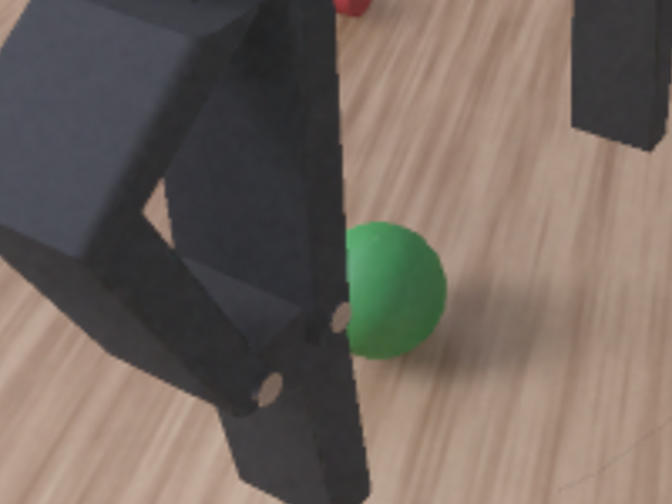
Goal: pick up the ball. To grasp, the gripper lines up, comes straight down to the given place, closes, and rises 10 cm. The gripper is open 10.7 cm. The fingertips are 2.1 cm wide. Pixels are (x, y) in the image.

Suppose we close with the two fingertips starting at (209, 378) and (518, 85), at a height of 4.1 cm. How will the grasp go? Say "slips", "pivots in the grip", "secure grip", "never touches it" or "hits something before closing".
never touches it
